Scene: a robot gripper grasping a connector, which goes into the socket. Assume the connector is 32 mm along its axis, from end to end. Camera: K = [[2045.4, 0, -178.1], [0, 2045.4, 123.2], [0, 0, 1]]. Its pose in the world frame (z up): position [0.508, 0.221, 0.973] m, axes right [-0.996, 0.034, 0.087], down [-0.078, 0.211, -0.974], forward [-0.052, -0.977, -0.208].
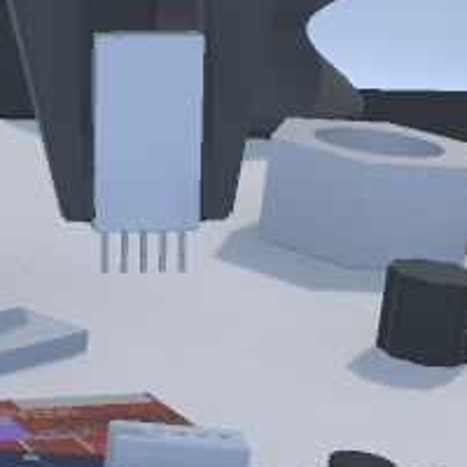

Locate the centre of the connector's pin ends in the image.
(143, 271)
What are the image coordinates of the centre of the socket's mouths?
(179, 432)
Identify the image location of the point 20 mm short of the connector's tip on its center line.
(146, 123)
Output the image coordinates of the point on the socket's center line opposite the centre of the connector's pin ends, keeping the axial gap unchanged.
(191, 346)
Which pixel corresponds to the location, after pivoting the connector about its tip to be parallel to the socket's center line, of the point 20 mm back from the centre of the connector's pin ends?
(161, 123)
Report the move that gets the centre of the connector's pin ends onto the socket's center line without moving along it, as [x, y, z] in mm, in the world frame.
[0.2, 31.2, 0.0]
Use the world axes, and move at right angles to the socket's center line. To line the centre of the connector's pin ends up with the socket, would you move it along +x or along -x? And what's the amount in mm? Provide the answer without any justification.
0.2 mm +x
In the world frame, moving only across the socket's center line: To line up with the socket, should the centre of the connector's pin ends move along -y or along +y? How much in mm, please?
31.2 mm +y
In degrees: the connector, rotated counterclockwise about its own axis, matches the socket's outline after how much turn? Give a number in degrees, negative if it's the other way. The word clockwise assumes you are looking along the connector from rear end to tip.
-2
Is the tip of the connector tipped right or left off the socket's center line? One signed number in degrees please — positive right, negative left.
6
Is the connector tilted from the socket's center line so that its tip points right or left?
right
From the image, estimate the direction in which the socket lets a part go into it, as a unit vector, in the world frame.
[0.00, 0.00, -1.00]
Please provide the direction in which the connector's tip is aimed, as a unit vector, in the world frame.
[-0.10, 0.01, -1.00]
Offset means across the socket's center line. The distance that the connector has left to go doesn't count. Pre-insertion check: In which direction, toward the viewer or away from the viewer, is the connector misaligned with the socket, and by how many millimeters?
Away from the viewer, 30.4 mm
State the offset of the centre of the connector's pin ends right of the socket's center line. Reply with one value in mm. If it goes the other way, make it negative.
-6.9
